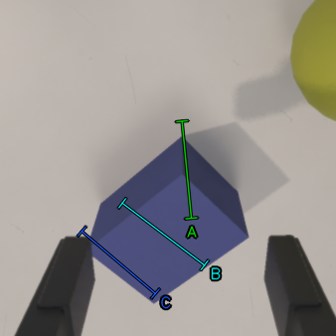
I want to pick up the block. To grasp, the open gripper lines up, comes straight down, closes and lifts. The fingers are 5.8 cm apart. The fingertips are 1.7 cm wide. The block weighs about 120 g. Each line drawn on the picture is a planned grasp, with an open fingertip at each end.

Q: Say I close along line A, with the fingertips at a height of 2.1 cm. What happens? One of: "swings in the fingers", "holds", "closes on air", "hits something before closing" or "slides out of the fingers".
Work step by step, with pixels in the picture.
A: Open fingertips: (182, 121) and (191, 218)
Way in: a finger hits the block at (173, 246).
Answer: hits something before closing
